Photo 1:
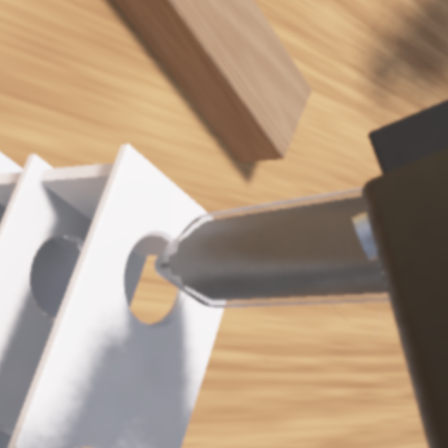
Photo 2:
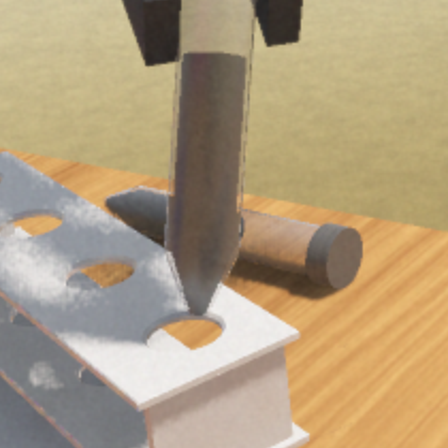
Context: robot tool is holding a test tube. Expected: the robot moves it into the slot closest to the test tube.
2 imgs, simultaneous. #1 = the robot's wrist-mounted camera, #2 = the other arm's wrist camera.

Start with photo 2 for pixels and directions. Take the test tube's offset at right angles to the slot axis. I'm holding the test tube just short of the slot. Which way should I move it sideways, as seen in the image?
Left.
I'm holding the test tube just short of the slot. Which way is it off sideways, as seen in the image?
Right.
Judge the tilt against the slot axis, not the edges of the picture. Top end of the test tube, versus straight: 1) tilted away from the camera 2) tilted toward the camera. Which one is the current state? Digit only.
1
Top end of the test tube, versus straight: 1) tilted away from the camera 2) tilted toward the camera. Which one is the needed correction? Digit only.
2
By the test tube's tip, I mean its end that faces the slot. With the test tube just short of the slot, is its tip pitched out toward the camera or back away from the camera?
Out toward the camera
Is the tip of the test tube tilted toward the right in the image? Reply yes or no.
no
